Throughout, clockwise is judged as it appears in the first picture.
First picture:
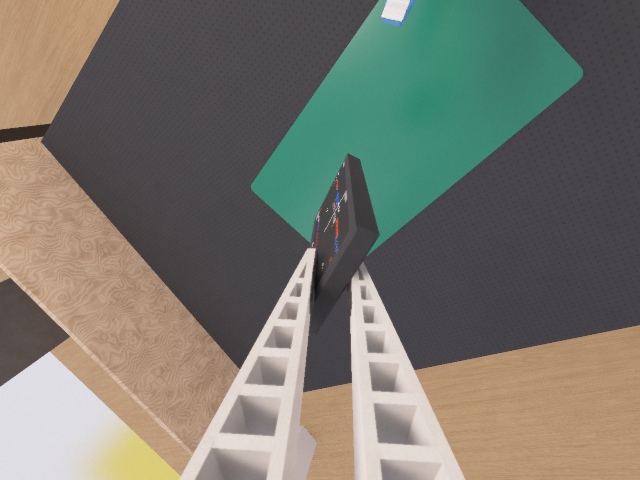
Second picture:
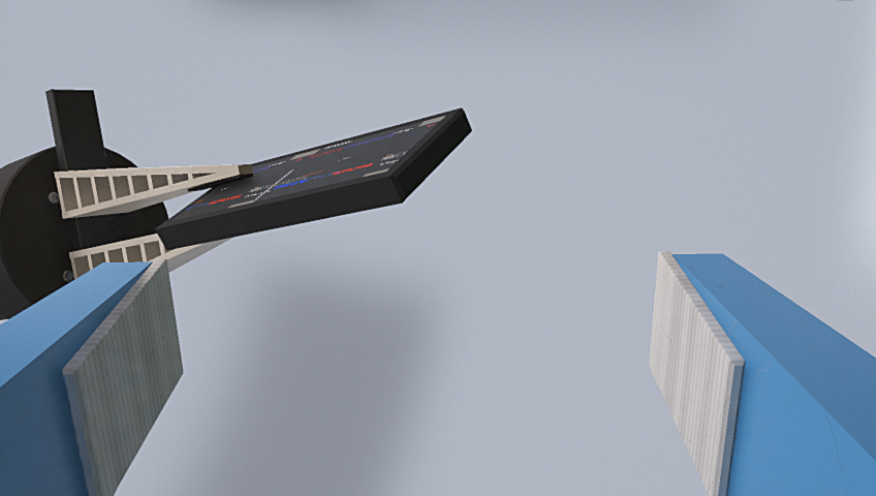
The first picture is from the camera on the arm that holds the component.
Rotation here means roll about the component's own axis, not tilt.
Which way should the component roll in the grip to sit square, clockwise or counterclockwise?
Counterclockwise
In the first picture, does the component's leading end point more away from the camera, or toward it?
Away
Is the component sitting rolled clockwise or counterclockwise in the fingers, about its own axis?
Clockwise
